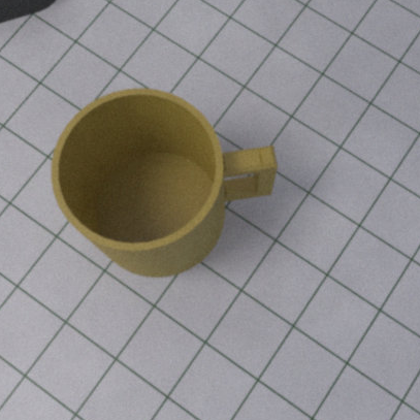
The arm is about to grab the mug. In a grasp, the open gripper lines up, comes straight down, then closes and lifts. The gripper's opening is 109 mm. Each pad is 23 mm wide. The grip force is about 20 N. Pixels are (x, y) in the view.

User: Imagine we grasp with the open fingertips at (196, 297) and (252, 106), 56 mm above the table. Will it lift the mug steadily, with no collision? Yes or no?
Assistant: Yes
